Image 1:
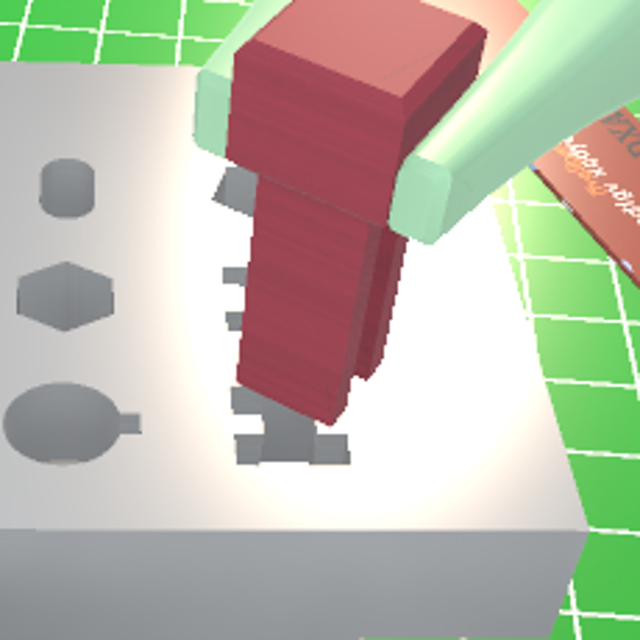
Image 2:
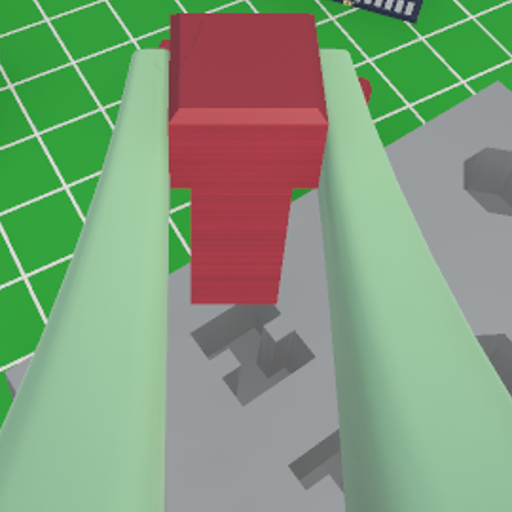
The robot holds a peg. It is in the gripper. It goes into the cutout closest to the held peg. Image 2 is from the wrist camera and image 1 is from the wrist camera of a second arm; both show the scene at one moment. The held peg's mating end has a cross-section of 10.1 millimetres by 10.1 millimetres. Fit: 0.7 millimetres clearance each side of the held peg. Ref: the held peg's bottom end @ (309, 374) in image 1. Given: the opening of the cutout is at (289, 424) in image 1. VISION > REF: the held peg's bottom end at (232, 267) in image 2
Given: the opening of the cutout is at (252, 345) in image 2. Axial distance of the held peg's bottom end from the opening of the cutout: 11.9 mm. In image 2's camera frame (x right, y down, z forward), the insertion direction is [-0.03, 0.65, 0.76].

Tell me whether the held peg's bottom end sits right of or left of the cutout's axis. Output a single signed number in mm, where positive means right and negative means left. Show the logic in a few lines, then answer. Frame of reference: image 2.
Leading end at (232, 267), cutout at (252, 345)
Gap along the axis ≈ 11.9 mm
Pushed straight in, it lands at (226, 313)
Its miss has a component of 30.2 px left
Scale that way ≈ 7.76 px/mm
Offset = 30.2 / 7.76 = 3.9 mm
Answer: -3.9
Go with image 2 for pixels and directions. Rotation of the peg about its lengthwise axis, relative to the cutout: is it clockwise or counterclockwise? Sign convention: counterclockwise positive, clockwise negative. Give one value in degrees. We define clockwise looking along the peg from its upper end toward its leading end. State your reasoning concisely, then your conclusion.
Across its leading end, its midline runs from (190, 267) to (274, 267)
Matched to the cutout, that would run from (197, 288) to (265, 247)
So it's rolled about 34° clockwise
Answer: -34
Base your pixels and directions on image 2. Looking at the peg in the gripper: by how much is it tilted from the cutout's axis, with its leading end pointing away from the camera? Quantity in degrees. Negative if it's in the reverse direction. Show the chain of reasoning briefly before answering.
Leading end at (232, 267)
30 mm back along its center line: (242, 104)
If it were straight, that would be at (251, 113)
The difference has a component of 8.1 px farther from the camera
At about 7.98 px/mm, that's 8.1 / 7.98 = 1.0 mm
Its upper end leans asin(1.0 / 30) = 2° that way, so its leading end points closer to the camera
Answer: -2
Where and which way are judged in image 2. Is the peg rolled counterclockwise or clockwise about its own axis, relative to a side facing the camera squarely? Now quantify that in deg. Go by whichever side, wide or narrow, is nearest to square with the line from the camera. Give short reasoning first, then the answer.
Across its leading end, its midline runs from (190, 267) to (274, 267)
Square to the camera, that would run from (190, 264) to (274, 271)
So it's rolled about 5° counterclockwise
Answer: Counterclockwise, 5°
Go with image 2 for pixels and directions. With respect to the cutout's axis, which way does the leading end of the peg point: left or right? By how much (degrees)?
Right, 2°
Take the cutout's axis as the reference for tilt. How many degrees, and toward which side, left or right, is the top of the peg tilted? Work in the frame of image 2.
2 degrees, left
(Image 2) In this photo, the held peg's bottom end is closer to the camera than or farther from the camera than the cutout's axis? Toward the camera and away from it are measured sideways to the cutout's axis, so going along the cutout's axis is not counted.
Farther
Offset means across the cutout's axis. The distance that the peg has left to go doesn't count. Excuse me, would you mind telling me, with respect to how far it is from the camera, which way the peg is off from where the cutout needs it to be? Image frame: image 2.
Too far from the camera
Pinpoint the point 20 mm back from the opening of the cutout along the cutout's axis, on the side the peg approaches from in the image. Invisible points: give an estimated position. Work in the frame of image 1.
(311, 269)
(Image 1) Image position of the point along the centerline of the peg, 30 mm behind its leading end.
(353, 102)
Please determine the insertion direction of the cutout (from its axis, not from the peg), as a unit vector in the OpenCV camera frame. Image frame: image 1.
[-0.05, 0.68, 0.73]
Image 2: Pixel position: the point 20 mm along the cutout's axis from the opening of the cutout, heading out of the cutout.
(266, 267)
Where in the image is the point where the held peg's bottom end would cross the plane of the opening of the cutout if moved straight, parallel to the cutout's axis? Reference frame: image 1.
(295, 463)
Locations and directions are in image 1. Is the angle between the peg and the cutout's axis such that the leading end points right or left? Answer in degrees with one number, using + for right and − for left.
0
